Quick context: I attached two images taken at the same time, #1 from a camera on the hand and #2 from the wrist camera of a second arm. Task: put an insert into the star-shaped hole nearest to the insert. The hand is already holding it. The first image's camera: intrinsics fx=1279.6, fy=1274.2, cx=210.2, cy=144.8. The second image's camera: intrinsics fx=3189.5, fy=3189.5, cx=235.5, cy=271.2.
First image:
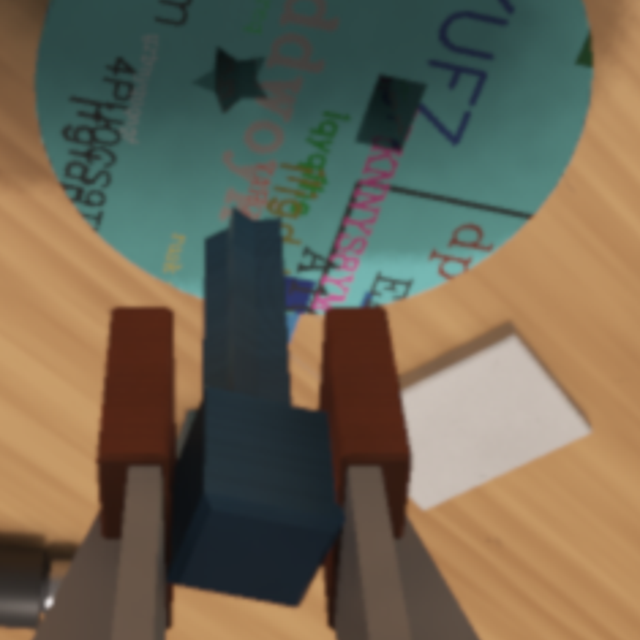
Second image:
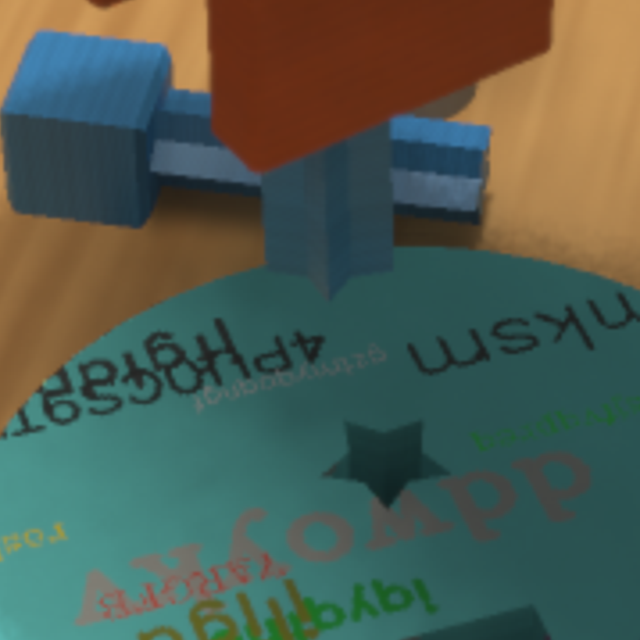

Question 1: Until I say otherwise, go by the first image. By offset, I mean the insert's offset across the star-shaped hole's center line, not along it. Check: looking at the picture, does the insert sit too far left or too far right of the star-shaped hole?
Too far right

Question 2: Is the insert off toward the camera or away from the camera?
away from the camera

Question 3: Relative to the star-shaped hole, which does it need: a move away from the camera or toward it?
toward

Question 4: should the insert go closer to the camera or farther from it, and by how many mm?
closer to the camera, 7 mm
